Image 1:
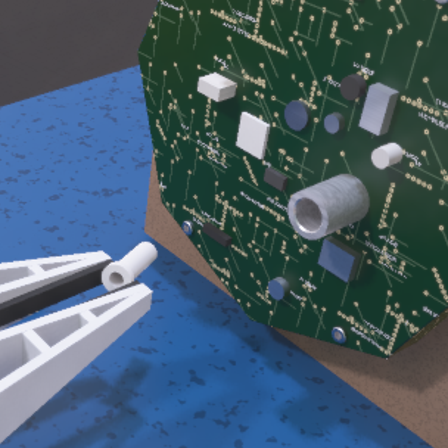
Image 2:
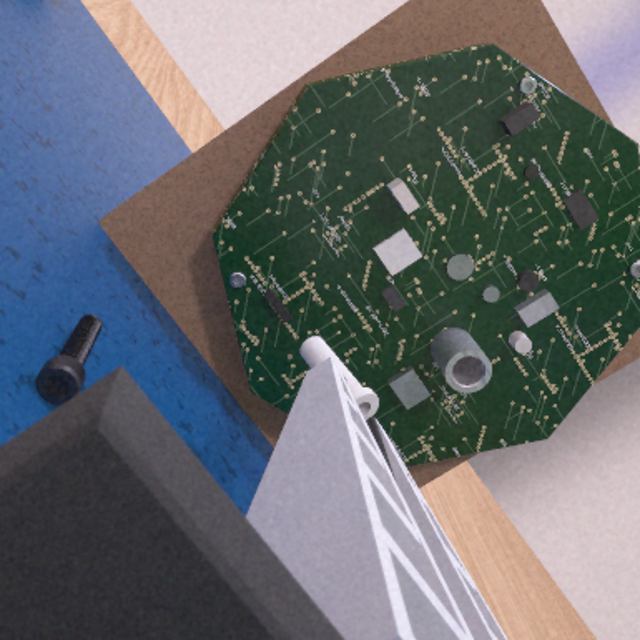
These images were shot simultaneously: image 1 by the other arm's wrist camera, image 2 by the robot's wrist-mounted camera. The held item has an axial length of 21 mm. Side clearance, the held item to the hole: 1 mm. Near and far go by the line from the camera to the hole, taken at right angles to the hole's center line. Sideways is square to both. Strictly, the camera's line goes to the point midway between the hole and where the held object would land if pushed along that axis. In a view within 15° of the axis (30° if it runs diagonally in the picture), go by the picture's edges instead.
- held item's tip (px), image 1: (146,252)
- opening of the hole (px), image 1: (307,215)
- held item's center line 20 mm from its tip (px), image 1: (117,278)
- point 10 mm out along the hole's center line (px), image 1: (277,228)
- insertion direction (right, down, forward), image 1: [0.84, -0.35, 0.41]
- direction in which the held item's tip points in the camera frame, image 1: [0.49, -0.39, 0.78]
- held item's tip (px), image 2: (311,347)
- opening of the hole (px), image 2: (468,371)
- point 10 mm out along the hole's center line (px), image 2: (482,391)
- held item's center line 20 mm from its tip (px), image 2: (360,407)
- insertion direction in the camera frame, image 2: [0.00, -0.22, 0.98]
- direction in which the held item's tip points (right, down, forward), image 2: [-0.42, -0.44, 0.79]
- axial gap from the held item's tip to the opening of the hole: 16.1 mm
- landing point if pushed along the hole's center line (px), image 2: (305,319)
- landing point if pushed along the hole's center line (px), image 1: (191,234)
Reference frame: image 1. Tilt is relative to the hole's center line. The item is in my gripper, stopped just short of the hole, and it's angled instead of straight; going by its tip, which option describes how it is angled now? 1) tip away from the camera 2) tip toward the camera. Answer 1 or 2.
1
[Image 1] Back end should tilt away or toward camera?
away
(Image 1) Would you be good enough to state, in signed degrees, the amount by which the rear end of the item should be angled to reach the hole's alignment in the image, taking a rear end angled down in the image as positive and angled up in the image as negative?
-10°
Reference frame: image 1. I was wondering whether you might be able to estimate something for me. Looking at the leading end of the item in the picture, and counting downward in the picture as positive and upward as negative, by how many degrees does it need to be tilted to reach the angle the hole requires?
+10°
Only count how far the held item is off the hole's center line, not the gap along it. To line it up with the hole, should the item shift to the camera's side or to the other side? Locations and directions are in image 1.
the camera's side
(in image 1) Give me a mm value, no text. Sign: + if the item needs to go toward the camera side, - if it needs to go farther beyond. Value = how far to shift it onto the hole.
43.9
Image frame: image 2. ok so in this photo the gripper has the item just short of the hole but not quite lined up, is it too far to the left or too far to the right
too far to the left
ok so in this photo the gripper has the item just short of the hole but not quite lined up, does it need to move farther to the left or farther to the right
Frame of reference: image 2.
farther to the right
